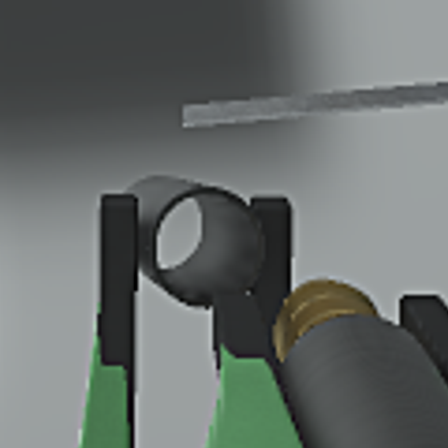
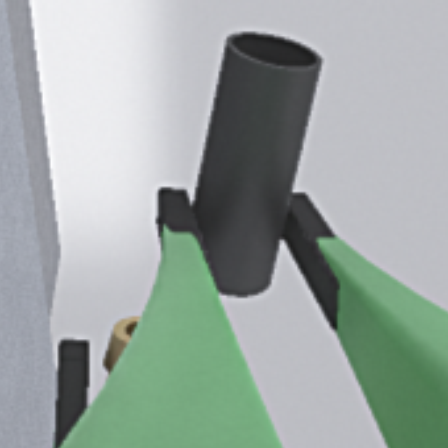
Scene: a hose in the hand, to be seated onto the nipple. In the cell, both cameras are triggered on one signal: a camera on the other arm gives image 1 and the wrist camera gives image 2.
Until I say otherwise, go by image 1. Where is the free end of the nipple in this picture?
(321, 319)
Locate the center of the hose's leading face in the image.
(207, 247)
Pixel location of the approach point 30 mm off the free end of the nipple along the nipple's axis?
(293, 258)
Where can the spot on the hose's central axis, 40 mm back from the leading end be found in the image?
(165, 227)
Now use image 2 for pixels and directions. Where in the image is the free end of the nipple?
(144, 330)
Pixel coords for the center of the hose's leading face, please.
(225, 269)
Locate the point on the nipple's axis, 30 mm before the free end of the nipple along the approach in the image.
(152, 173)
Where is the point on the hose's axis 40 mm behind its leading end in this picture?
(267, 81)
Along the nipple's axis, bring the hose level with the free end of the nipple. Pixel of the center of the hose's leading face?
(223, 314)
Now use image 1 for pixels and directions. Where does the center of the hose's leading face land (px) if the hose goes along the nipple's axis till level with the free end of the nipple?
(212, 265)
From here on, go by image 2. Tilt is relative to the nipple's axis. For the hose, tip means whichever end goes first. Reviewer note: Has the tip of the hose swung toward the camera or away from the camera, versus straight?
The tip has swung 10° away from the camera.
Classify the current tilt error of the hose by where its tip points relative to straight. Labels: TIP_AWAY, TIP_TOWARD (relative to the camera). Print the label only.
TIP_AWAY
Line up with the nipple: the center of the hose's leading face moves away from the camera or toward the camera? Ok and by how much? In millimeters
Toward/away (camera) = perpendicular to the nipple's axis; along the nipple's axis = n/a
Toward, 10 mm
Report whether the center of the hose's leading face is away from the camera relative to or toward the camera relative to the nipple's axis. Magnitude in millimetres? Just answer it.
Away, 10 mm
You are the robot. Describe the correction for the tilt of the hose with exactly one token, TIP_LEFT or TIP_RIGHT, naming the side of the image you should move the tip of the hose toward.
TIP_RIGHT
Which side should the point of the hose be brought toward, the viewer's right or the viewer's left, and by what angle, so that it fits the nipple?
The viewer's right, 8°
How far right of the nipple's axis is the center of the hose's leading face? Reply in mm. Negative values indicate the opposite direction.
15
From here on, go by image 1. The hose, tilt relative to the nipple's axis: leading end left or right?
Right
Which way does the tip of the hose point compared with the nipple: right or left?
Right
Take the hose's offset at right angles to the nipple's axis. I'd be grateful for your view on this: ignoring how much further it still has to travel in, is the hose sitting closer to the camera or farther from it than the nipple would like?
closer
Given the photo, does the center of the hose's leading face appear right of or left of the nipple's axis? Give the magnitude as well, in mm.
Left, 12 mm
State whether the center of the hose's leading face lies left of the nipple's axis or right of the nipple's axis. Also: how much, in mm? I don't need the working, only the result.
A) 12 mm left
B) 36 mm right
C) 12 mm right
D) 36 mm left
A
